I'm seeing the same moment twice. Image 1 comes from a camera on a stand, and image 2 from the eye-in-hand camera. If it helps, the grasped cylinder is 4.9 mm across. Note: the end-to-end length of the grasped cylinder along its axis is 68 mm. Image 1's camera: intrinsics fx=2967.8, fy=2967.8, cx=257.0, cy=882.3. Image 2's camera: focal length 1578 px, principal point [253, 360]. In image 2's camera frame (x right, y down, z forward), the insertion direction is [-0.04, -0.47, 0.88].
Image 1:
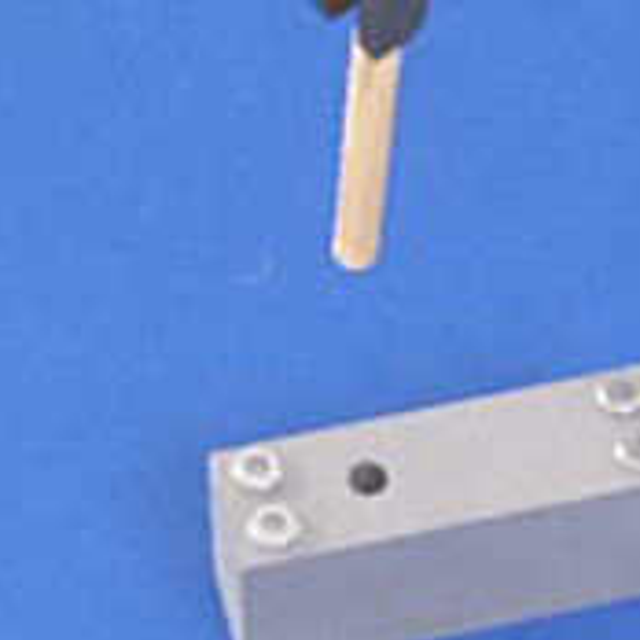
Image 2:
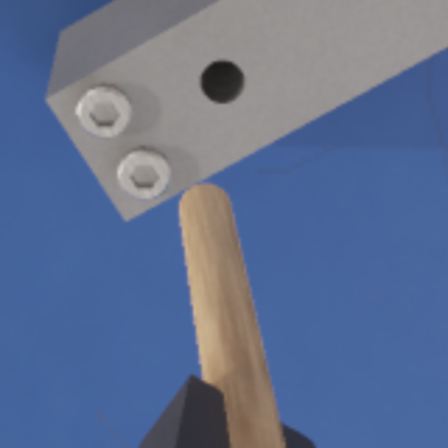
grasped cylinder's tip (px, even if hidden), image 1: [355, 254]
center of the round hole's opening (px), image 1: [368, 478]
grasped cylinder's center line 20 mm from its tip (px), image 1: [367, 140]
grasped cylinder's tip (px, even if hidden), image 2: [204, 206]
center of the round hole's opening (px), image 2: [222, 82]
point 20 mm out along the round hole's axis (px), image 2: [227, 141]
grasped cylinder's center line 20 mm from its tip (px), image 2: [220, 293]
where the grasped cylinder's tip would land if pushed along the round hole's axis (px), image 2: [198, 66]
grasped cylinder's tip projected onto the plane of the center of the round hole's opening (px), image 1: [351, 461]
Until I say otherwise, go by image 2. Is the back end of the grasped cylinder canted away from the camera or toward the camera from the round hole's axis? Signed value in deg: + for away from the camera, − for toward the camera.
-1.1
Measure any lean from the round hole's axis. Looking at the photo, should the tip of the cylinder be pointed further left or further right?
It should be pointed further right.
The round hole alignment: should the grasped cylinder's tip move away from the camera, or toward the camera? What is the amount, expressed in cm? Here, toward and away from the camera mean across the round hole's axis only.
away, 0.2 cm
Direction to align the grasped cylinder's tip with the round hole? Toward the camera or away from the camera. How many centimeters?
away, 0.2 cm
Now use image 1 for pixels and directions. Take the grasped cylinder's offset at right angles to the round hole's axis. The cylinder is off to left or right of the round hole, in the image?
Left
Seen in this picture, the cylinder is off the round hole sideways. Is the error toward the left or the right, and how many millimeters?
Toward the left, 2 mm
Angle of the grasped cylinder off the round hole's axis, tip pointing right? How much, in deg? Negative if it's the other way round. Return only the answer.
-3.2
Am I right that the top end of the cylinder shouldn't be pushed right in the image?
Yes
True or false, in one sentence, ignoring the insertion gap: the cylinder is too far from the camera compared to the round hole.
True, it is too far from the camera.
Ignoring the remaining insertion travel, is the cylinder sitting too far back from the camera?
Yes.
